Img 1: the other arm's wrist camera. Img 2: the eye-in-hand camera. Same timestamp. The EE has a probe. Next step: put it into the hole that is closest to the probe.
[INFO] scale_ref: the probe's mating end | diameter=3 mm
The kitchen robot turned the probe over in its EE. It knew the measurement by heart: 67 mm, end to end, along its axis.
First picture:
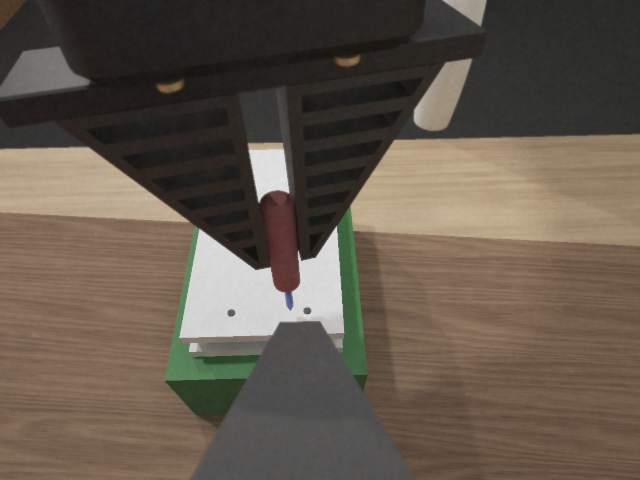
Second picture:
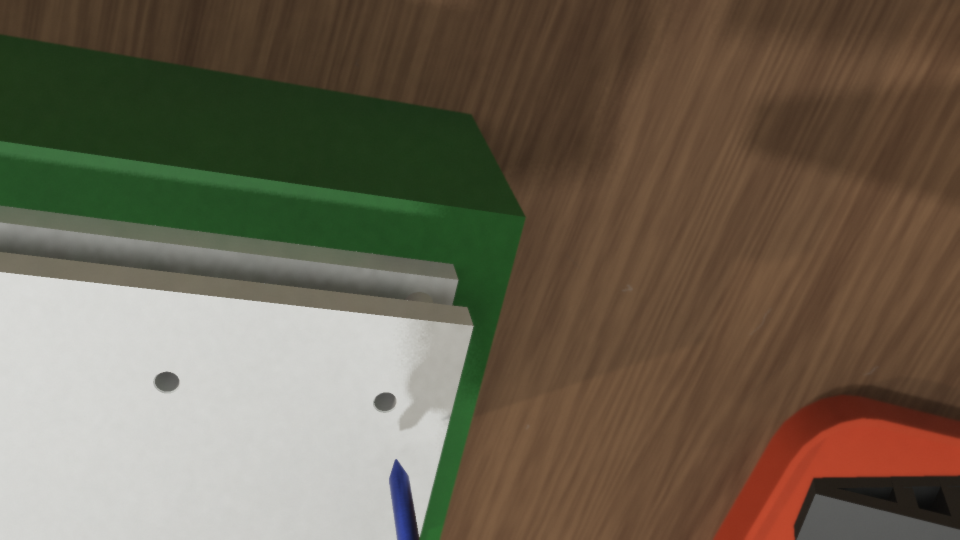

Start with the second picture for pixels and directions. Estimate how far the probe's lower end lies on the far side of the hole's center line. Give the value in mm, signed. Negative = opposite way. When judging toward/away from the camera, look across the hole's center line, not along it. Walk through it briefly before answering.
The second picture: leading end at (396, 460), hole at (385, 402)
The first picture: leading end at (290, 310), hole at (307, 310)
Let g be the gap along the axis, d the offset away from the second picture's camera, and s the offset to the right in the second picture
s ≈ 0.3 mm
In the second picture it looks 8.7 mm out along the axis: 0.57 g + 0.82 d = 8.7
In the first picture it looks -6.7 mm across the axis (right is positive): -0.97 d + 0.26 s = -6.7
Solving: g = 5.2 mm, d = 7.0 mm
So: 7.0

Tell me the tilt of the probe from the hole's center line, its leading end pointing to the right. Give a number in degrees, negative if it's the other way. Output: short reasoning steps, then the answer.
Leading end at (396, 460)
10 mm back along its center line: (402, 504)
If it were straight, that would be at (402, 504)
The difference has a component of 0.0 px to the right
At about 7.13 px/mm, that's 0.0 / 7.13 = 0.0 mm
Its tail end leans asin(0.0 / 10) = 0° that way
So: 0
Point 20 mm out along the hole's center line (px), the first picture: (305, 286)
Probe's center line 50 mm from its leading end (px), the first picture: (280, 235)
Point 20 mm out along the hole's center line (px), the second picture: (398, 488)
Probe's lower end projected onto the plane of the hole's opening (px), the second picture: (392, 439)
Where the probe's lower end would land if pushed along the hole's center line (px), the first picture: (291, 316)
